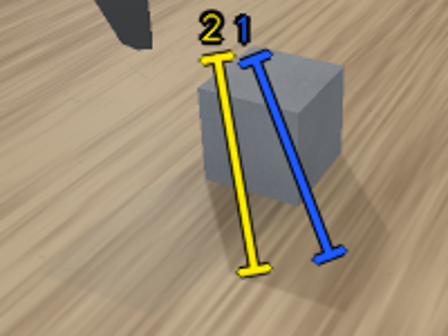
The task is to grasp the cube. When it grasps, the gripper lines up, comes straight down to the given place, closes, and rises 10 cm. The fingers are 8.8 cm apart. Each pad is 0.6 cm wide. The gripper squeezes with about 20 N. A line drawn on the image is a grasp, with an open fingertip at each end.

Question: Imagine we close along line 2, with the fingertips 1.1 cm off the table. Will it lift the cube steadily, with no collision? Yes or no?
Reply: No
